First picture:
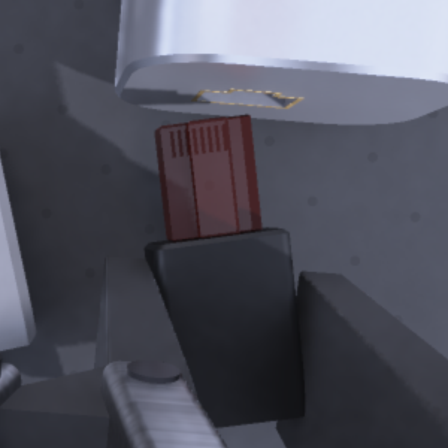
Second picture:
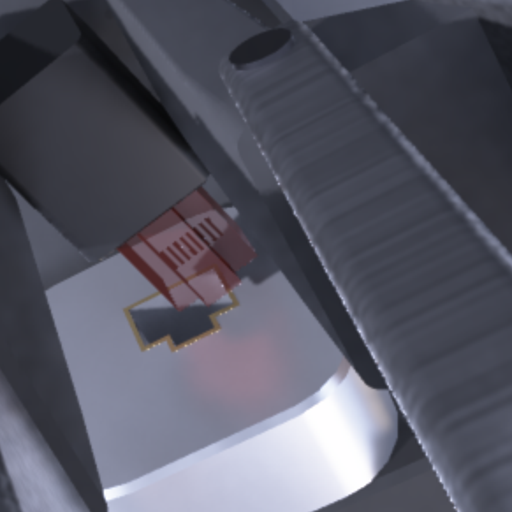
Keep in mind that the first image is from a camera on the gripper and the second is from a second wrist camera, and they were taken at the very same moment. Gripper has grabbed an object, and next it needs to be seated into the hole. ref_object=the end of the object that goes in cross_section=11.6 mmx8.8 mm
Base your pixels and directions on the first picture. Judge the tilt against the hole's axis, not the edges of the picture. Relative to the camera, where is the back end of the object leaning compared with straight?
Away from the camera

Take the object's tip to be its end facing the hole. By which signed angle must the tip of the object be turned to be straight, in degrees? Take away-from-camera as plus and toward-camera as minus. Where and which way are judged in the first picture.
+6°

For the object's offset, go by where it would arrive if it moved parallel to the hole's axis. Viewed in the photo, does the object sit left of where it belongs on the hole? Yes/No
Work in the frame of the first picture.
Yes

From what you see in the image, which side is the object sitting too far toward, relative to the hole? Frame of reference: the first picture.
The left

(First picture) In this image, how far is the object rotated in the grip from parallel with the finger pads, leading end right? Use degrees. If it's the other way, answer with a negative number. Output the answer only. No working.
-12

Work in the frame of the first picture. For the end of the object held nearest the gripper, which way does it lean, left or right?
right

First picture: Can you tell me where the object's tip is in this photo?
(200, 122)

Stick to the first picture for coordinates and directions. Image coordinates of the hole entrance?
(245, 99)

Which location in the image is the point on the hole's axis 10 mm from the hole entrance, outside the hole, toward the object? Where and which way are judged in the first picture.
(238, 176)

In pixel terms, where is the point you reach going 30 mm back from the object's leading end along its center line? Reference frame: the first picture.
(225, 347)

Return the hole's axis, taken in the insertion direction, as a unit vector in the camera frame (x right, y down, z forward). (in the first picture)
[0.08, -1.00, -0.05]

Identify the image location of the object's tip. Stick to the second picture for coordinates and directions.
(210, 269)

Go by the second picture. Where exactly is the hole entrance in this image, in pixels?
(179, 307)

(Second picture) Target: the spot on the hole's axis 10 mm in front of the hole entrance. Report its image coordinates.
(148, 254)

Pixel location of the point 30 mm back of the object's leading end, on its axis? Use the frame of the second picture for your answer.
(61, 116)

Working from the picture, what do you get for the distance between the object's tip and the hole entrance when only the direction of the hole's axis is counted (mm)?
3.4 mm

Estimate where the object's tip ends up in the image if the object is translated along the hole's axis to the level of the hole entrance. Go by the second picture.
(220, 287)

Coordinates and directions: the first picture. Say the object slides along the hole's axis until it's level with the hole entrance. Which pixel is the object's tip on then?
(203, 96)

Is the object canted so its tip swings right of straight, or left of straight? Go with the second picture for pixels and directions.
Right
